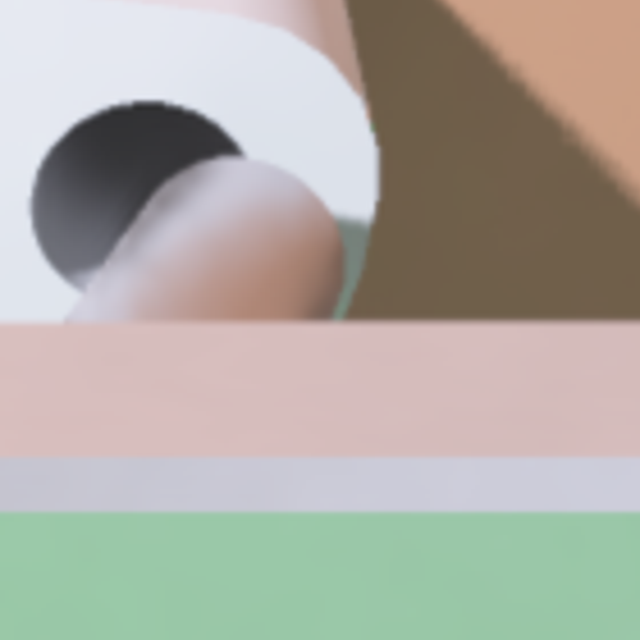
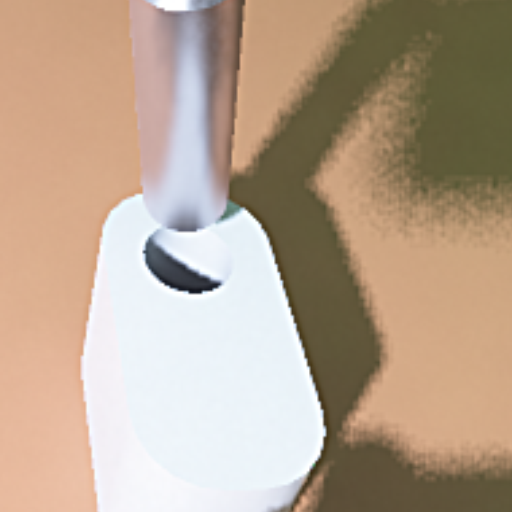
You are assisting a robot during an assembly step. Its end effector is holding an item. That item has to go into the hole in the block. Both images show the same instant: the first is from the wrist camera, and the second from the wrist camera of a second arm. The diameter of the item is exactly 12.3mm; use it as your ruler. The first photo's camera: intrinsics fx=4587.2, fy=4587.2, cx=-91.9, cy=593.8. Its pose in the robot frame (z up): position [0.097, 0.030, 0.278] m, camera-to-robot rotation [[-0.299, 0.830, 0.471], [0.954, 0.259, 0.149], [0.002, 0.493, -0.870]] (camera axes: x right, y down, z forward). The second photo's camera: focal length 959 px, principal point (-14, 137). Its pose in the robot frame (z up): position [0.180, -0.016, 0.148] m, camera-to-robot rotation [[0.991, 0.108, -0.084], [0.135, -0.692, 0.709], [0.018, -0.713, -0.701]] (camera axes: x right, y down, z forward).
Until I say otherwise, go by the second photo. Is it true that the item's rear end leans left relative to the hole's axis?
Yes

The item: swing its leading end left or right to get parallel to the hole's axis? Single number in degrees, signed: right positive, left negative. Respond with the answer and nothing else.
-6.0

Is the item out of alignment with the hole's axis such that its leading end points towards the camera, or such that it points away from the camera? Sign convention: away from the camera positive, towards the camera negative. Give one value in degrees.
16.1

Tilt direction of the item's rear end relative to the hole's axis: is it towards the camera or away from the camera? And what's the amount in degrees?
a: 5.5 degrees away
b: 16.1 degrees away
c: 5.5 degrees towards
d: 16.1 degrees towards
d

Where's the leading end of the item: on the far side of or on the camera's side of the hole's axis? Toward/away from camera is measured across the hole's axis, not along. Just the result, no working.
Far side
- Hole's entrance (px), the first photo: (144, 205)
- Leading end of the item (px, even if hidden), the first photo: (239, 260)
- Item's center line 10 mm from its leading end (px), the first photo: (217, 298)
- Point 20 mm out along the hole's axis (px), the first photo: (161, 360)
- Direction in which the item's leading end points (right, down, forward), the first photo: [0.19, -0.28, 0.94]
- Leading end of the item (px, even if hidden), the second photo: (185, 198)
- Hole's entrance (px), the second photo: (188, 257)
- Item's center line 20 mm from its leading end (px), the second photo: (185, 125)
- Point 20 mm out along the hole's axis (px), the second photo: (212, 163)
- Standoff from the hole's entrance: 7.5 mm
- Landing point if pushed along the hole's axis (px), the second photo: (177, 231)
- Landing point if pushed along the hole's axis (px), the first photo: (231, 204)

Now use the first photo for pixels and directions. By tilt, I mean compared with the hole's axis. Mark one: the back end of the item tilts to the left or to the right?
left

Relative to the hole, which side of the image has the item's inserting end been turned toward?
Right
